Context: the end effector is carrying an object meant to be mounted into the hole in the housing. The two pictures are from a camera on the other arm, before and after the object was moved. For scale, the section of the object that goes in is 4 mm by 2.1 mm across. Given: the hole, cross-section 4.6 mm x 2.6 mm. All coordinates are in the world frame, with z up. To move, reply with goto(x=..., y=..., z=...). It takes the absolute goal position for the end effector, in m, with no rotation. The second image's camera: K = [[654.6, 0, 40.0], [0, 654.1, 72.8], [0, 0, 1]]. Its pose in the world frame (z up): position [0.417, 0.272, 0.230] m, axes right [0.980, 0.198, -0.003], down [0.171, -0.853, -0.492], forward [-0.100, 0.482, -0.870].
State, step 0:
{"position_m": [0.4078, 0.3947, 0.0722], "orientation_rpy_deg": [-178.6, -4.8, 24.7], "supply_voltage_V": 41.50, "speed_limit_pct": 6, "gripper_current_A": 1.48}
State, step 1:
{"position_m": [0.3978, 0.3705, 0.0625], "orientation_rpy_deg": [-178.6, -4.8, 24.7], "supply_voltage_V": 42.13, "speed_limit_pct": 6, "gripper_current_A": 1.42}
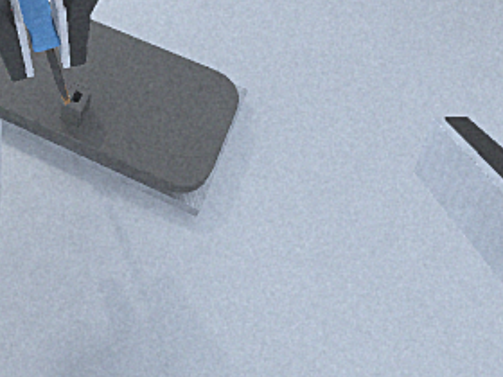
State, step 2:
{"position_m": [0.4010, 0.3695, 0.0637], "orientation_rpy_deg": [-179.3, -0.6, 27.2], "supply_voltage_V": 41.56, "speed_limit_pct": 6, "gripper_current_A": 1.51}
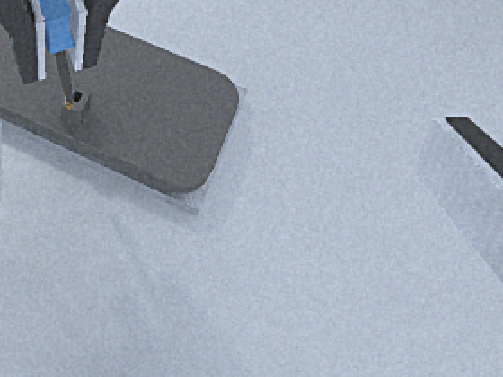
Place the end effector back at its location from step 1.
goto(x=0.3978, y=0.3705, z=0.0625)

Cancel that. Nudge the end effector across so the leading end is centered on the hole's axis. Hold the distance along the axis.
goto(x=0.4027, y=0.3760, z=0.0637)
